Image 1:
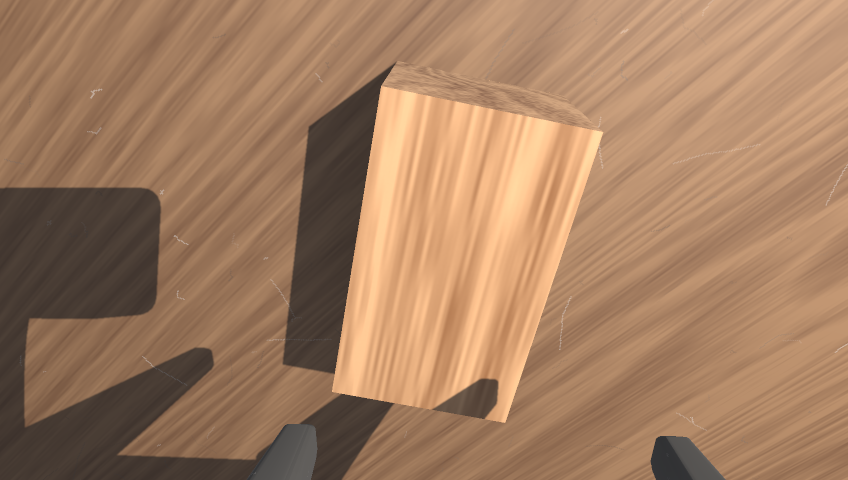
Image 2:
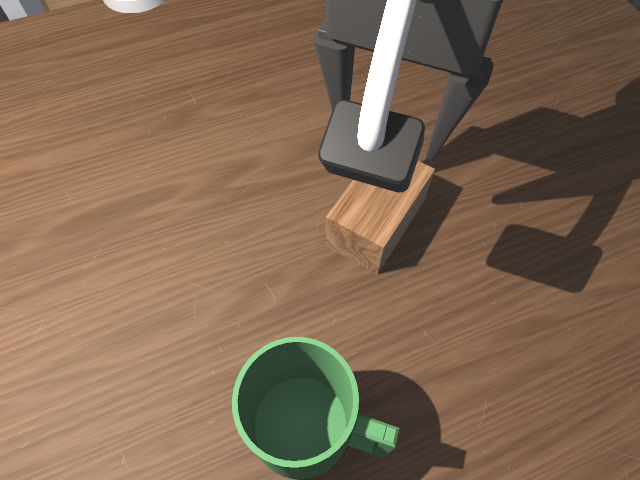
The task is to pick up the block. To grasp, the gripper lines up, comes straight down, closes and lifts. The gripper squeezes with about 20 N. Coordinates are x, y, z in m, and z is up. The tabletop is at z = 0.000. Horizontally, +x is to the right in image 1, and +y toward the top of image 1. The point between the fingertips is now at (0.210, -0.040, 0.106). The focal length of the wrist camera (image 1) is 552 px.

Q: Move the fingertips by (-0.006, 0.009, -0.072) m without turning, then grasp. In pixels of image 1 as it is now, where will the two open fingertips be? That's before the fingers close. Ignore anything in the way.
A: (342, 247) and (558, 252)

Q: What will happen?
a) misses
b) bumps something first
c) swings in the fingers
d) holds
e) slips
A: d
